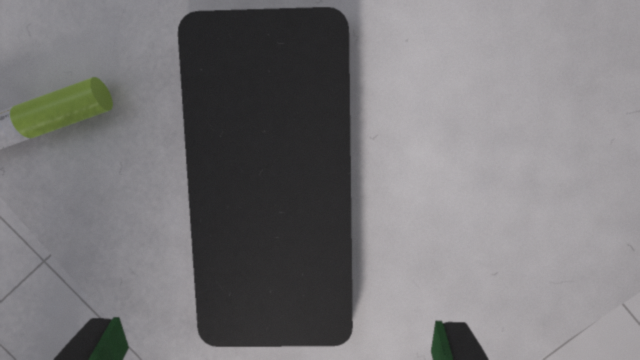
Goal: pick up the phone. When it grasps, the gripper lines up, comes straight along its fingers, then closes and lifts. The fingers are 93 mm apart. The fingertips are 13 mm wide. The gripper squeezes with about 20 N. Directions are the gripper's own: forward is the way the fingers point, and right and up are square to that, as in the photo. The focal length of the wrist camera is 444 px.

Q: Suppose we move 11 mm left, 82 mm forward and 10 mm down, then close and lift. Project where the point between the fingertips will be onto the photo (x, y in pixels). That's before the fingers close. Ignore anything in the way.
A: [274, 214]

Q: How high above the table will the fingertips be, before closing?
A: 7 mm

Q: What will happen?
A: It's held firmly, and lifts cleanly.
